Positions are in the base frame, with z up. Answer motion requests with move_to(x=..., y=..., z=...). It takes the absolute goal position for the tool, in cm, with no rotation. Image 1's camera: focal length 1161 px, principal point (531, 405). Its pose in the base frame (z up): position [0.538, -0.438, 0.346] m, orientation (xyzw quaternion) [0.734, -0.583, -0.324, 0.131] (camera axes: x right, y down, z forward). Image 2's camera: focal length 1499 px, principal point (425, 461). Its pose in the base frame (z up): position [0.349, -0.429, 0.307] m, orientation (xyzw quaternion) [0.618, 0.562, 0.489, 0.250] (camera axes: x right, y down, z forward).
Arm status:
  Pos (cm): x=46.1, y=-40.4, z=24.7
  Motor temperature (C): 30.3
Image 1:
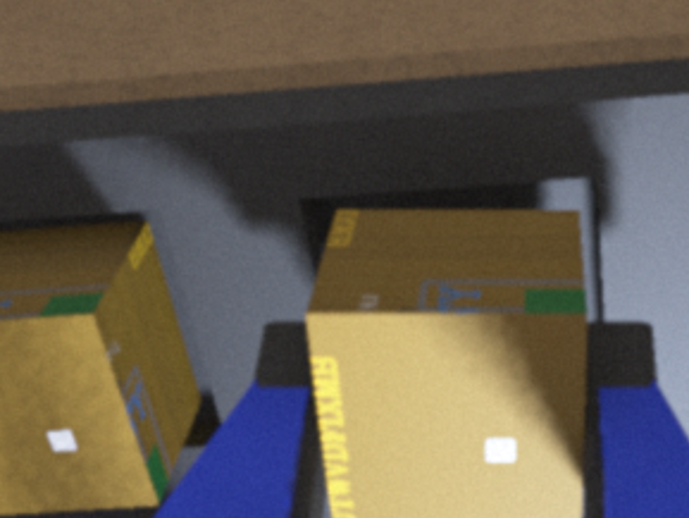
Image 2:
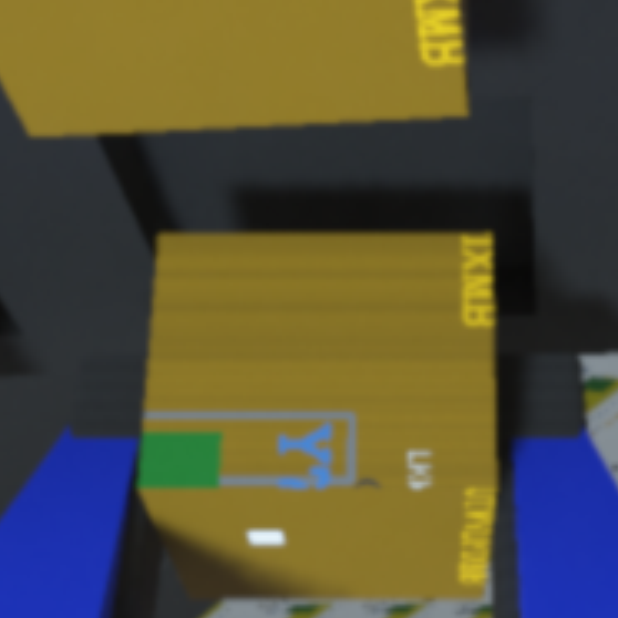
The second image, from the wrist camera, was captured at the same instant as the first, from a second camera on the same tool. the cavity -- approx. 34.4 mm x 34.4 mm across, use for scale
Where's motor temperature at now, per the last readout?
30.3 C
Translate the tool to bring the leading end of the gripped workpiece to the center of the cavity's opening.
move_to(x=45.6, y=-40.2, z=24.1)
